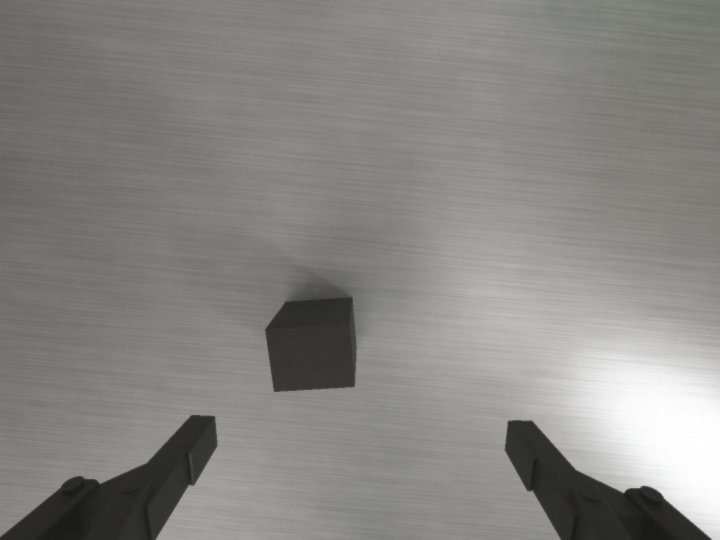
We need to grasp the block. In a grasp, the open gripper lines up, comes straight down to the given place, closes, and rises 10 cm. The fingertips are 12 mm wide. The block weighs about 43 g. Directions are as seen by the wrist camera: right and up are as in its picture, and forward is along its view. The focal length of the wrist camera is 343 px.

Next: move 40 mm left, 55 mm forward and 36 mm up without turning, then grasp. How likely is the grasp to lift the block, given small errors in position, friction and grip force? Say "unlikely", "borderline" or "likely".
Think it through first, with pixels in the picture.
Open fingertips: (182, 307) and (378, 309)
Their height above the table: 20 mm
Way in: clear.
The fingers overlap it by 21 mm from their tips.
They meet a corner or a slope.
That's too steep for friction to hold.
Answer: unlikely
